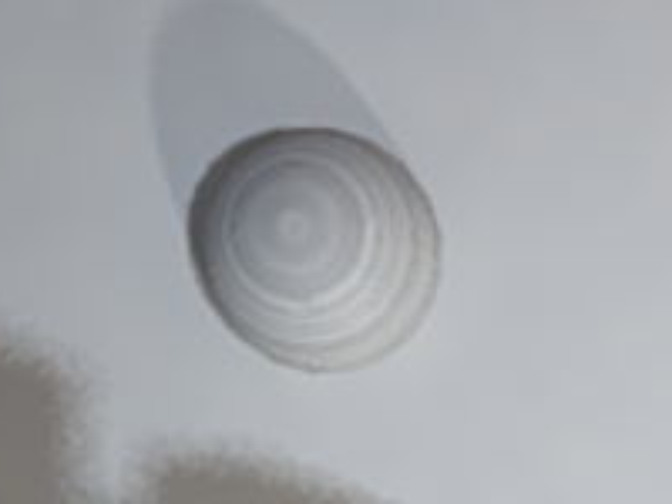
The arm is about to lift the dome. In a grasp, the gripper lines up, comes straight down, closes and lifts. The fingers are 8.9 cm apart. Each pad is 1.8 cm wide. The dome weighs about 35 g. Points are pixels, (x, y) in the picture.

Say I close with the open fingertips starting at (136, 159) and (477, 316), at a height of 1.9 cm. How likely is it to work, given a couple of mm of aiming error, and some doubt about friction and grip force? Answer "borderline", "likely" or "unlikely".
unlikely
